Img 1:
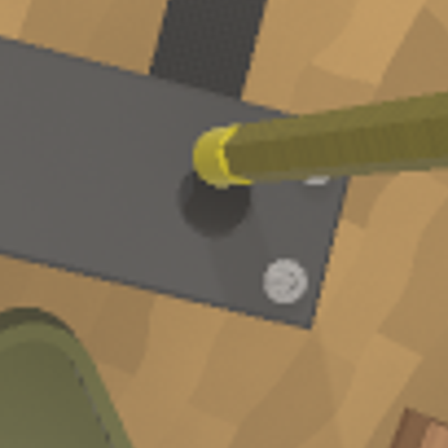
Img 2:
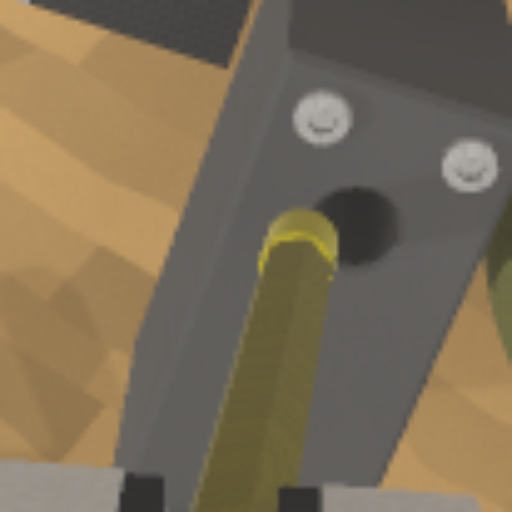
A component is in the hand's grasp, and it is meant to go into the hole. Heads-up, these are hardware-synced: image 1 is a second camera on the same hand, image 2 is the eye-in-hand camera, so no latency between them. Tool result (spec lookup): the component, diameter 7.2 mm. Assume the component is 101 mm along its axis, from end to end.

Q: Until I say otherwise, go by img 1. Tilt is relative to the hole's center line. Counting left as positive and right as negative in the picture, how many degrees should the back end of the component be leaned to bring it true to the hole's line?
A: 11.1°
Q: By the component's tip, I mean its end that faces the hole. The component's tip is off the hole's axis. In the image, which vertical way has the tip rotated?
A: Down
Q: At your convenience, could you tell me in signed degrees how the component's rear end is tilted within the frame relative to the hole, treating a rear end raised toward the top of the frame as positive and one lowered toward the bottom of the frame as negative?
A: +4.2°
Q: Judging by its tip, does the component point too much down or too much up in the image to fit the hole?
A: down
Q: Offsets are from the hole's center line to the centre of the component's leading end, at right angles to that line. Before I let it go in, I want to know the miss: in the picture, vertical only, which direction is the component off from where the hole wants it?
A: Up
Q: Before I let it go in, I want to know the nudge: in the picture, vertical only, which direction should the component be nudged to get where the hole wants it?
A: Down
